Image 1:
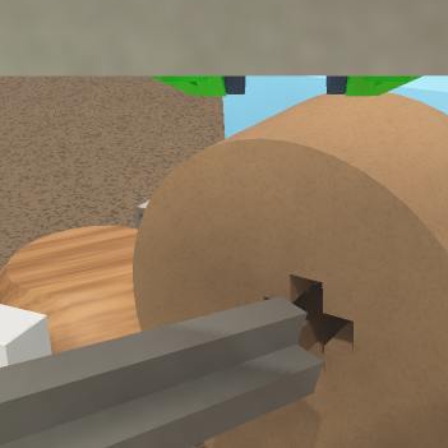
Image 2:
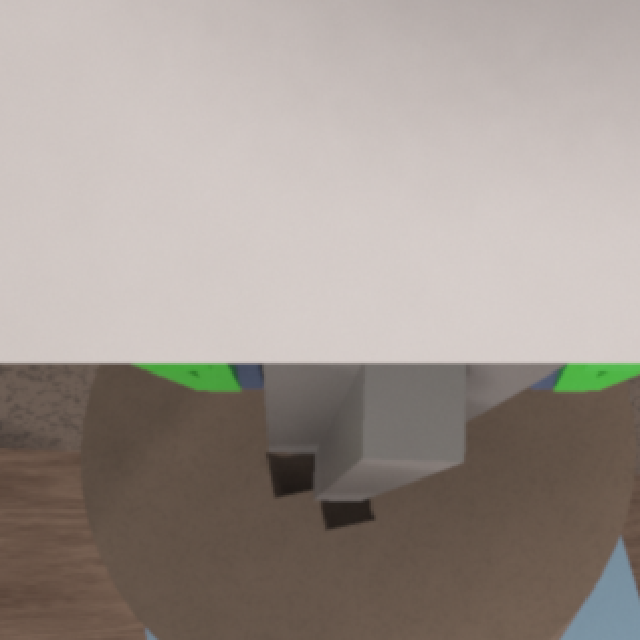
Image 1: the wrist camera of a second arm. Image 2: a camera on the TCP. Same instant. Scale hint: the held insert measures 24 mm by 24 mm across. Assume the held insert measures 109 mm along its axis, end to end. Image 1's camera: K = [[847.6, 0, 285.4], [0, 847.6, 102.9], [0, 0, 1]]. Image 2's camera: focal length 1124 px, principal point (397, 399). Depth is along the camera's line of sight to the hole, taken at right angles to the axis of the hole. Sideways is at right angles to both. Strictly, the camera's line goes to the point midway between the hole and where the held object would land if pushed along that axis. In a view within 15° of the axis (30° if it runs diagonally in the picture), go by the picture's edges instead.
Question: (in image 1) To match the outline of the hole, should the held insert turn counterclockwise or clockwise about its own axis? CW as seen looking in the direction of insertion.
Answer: counterclockwise
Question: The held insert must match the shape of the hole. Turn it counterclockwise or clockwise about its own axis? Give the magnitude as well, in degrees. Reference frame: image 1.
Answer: 12.9 degrees counterclockwise
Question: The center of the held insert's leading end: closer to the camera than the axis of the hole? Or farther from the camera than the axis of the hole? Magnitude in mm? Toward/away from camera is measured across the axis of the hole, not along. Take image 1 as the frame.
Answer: 2.0 mm farther
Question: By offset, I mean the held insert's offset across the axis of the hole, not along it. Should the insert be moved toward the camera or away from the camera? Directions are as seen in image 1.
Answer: toward the camera
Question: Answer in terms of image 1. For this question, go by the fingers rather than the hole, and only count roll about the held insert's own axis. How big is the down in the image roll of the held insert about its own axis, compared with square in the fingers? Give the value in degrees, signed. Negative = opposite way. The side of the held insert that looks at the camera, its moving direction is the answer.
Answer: +1.4
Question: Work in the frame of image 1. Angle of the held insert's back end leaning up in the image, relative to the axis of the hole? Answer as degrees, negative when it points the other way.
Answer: +13.9
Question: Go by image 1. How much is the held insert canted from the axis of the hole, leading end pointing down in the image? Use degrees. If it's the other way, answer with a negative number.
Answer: +13.9
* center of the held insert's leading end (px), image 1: (278, 350)
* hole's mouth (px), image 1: (307, 325)
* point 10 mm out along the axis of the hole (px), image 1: (285, 345)
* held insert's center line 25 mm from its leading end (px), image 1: (208, 374)
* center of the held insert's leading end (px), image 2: (338, 431)
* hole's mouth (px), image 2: (337, 460)
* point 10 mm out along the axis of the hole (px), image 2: (332, 442)
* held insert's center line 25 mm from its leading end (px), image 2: (348, 416)
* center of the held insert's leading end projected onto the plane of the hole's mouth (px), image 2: (343, 452)
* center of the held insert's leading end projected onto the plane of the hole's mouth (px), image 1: (302, 328)
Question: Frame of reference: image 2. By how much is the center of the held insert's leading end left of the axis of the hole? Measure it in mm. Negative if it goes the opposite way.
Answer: -1.4
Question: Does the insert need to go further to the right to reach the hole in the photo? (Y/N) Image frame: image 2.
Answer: N
